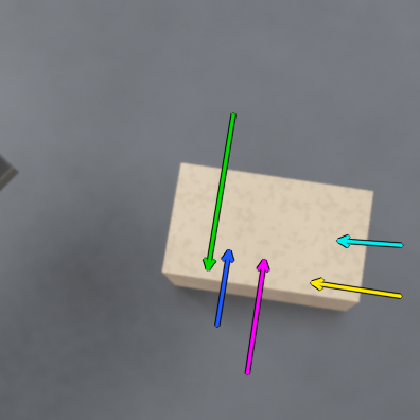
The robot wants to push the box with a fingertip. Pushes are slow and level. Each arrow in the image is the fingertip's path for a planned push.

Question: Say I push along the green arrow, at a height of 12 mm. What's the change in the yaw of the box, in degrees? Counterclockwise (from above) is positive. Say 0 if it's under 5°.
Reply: 48
